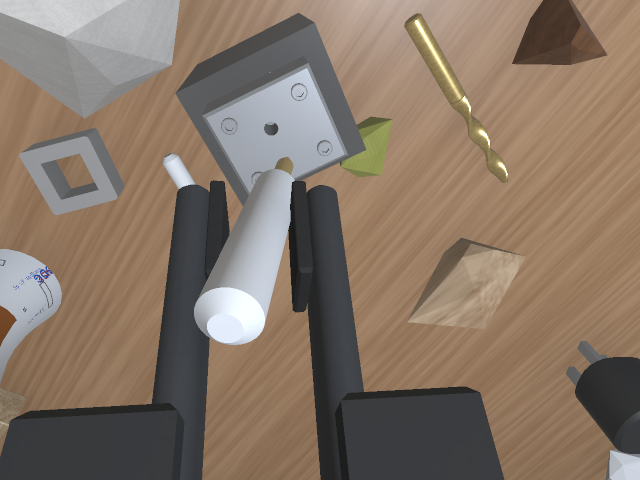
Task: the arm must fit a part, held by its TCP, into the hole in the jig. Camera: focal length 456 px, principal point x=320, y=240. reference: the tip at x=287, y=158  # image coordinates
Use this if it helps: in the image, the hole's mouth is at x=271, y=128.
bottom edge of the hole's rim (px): x=271, y=135
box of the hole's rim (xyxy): [264, 121, 278, 135]
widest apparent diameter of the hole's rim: 14 px
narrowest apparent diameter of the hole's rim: 14 px
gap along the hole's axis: 32.9 mm
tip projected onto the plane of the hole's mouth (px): x=280, y=119
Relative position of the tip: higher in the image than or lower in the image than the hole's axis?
higher
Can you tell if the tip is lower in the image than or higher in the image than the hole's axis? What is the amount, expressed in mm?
higher, 2.4 mm
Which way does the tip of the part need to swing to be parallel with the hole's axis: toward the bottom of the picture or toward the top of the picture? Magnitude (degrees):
up, 1°
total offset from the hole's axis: 3.7 mm
